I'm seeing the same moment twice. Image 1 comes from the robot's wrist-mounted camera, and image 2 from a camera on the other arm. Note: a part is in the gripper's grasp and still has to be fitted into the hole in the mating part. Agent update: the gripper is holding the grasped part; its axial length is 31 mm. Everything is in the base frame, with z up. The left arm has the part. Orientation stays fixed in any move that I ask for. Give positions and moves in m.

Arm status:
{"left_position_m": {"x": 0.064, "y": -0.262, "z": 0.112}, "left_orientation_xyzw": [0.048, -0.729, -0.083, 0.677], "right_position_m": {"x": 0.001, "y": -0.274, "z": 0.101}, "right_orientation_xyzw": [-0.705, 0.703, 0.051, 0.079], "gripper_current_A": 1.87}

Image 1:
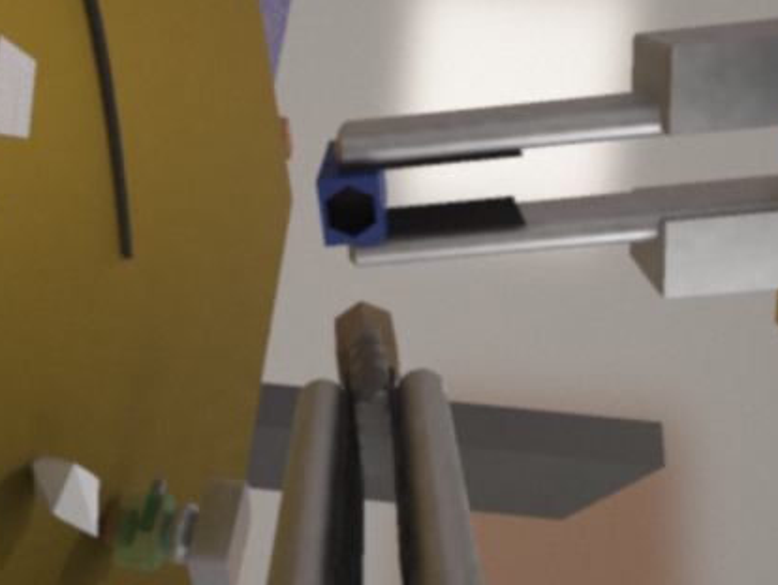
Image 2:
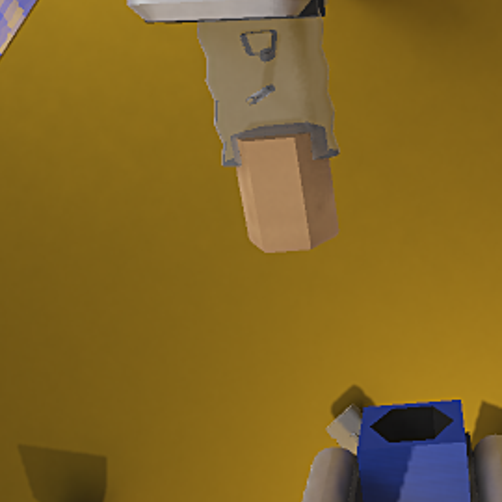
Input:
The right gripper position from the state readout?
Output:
{"x": 0.001, "y": -0.274, "z": 0.101}

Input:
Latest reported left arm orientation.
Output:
[0.048, -0.729, -0.083, 0.677]
